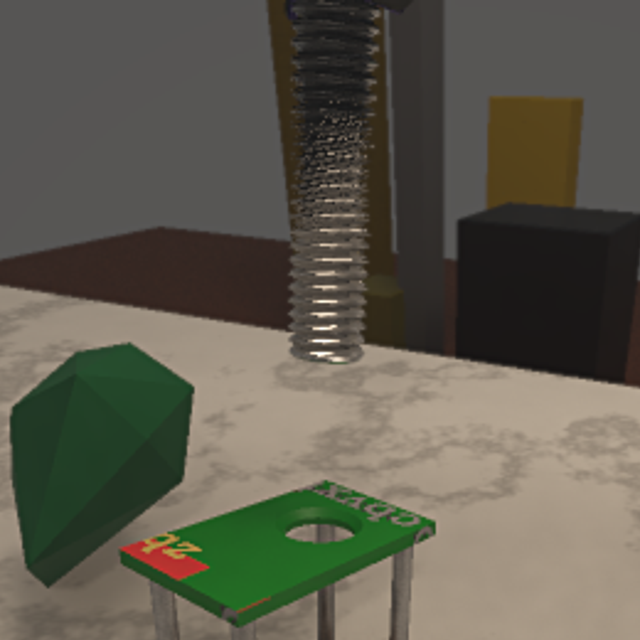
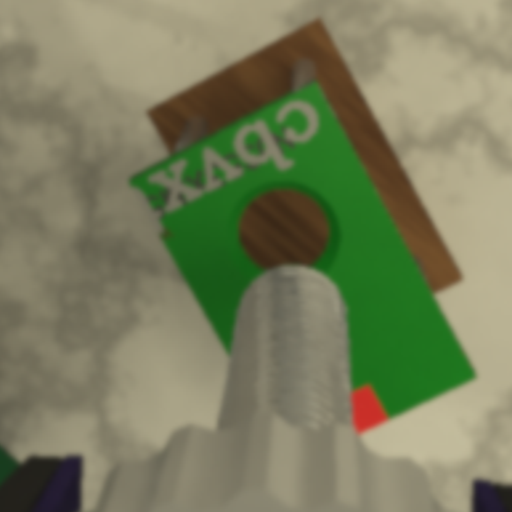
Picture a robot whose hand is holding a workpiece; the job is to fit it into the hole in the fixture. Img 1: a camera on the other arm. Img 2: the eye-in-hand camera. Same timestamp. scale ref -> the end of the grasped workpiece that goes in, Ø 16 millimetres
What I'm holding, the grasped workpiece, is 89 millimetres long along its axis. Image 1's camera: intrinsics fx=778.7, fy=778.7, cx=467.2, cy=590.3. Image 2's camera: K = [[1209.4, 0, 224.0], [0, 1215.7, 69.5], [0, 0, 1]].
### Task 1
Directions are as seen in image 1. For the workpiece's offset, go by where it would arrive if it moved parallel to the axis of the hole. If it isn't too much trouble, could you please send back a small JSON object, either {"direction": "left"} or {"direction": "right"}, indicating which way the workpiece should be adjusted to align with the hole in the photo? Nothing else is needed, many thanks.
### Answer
{"direction": "left"}
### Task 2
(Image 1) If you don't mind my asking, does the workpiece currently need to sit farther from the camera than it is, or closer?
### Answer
farther
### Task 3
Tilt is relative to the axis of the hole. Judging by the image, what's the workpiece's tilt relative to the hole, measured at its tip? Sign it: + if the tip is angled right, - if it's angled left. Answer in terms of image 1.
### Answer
-1.8°
